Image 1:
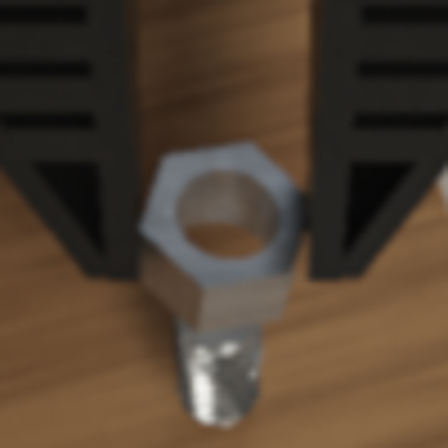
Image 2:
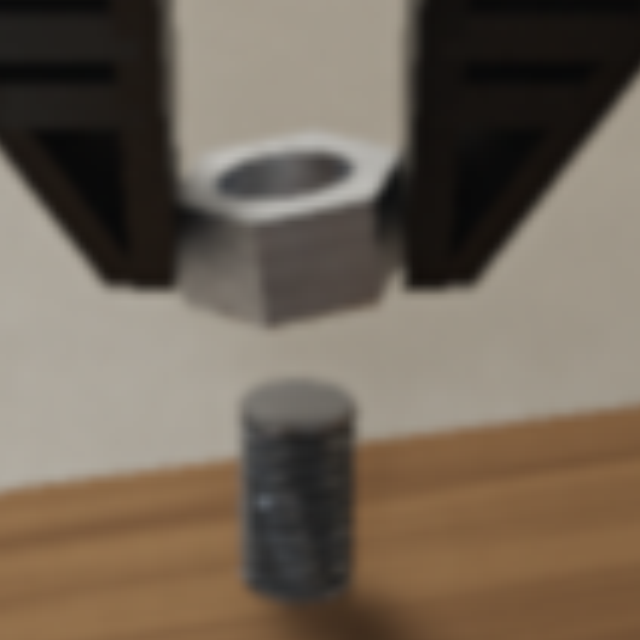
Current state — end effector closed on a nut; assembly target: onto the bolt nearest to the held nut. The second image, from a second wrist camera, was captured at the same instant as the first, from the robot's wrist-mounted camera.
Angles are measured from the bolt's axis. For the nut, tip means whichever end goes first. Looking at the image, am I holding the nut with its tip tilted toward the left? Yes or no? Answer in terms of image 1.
Yes

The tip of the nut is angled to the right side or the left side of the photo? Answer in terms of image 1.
It is angled to the left side.
